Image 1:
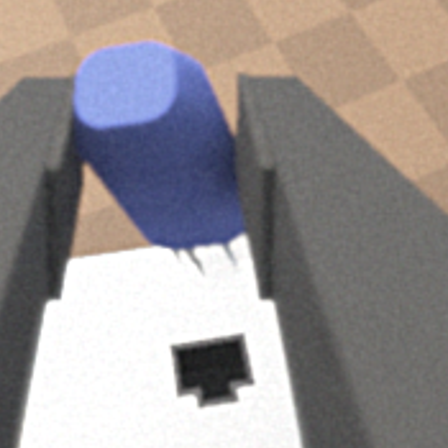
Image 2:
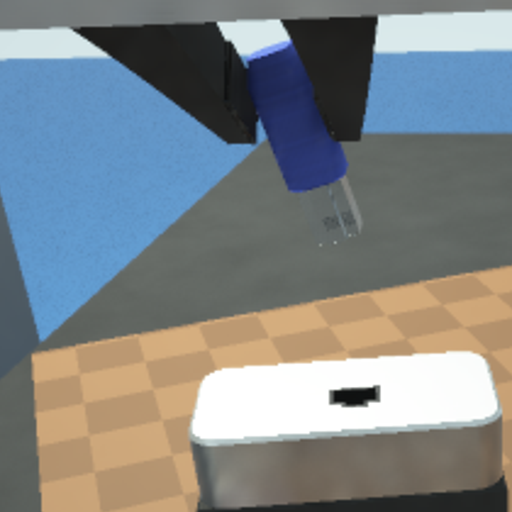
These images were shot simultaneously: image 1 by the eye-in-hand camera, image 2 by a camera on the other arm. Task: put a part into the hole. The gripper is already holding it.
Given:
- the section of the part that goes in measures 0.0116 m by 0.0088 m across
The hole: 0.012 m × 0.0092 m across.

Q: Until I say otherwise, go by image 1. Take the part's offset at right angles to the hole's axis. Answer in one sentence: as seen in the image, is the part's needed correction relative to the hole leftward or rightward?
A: Its needed correction is rightward.
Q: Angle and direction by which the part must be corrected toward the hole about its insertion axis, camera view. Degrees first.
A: 8° counterclockwise
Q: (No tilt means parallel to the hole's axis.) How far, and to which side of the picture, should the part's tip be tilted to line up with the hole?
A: 14° to the left
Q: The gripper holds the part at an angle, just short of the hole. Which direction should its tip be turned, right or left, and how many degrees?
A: Left, 14 degrees
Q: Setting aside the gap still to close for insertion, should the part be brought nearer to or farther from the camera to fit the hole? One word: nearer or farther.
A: nearer
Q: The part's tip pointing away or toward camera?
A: away
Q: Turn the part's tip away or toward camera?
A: toward
